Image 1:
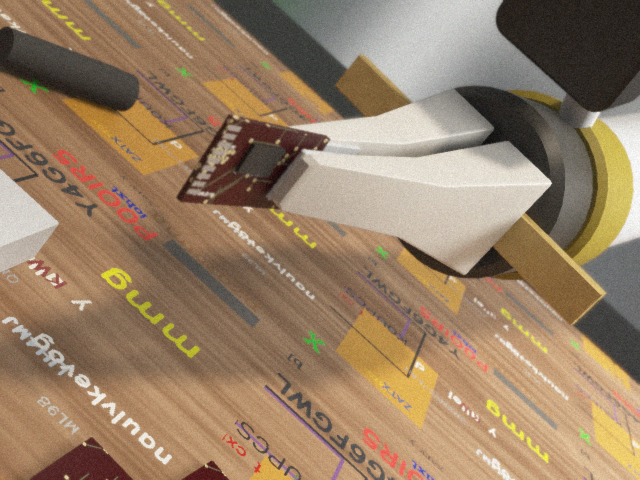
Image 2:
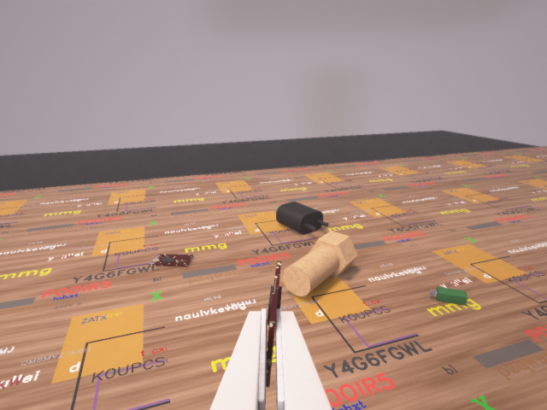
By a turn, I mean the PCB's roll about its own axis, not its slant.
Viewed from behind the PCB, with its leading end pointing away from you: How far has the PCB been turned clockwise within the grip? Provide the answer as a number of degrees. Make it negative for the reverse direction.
4
